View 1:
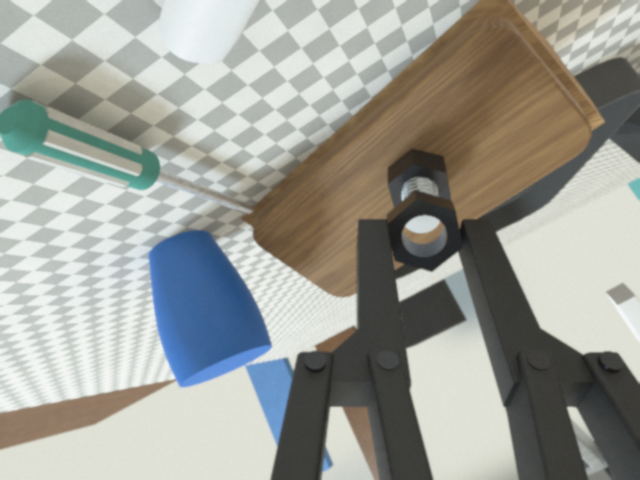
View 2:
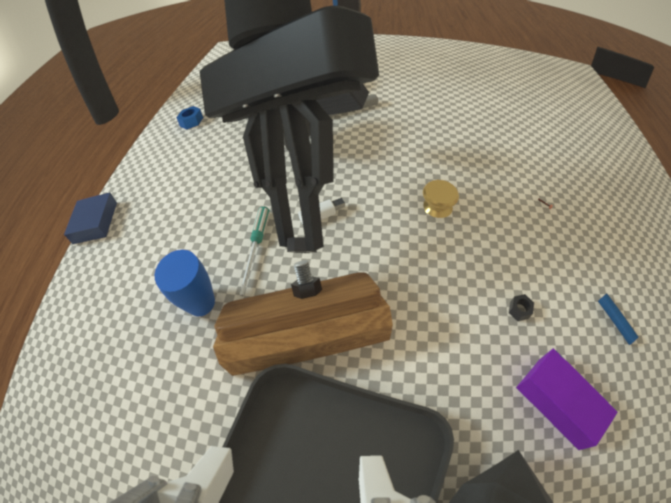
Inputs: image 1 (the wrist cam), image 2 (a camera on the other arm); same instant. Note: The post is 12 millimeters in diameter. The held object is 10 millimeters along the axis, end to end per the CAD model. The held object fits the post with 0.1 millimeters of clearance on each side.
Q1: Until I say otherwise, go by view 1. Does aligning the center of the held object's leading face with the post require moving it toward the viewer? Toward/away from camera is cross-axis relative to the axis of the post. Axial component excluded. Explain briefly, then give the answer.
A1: View 1: leading end at (422, 224), post at (421, 219)
View 2: leading end at (301, 252), post at (300, 262)
Let g be the gap along the axis, d the offset away from view 1's camera, and s the offset to the right in view 1
s ≈ 0.1 mm
In view 1 it looks 1.5 mm out along the axis: 0.65 g + 0.76 d = 1.5
In view 2 it looks 7.2 mm out along the axis: 0.97 g - 0.19 d - 0.15 s = 7.2
Solving: g = 6.7 mm, d = -3.8 mm
Answer: No
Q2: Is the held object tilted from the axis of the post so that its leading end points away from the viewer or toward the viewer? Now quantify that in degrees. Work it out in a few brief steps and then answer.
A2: Leading end at (422, 224)
10 mm back along its center line: (424, 236)
If it were straight, that would be at (424, 247)
The difference has a component of 9.7 px toward the viewer
At about 2.62 px/mm, that's 9.7 / 2.62 = 3.7 mm
Its back end leans asin(3.7 / 10) = 22° that way, so its leading end points away from the viewer
Answer: 22° away
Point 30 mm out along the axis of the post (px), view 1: (427, 292)
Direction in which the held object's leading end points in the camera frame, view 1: [0.14, -0.35, 0.93]
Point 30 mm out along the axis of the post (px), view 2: (291, 223)
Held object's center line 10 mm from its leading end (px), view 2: (302, 238)
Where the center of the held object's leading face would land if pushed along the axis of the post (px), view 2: (303, 261)
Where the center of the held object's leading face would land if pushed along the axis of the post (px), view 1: (421, 210)
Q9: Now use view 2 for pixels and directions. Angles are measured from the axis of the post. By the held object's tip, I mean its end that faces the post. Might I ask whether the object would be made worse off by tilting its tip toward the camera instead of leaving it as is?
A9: Yes
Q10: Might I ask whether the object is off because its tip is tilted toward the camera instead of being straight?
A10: Yes
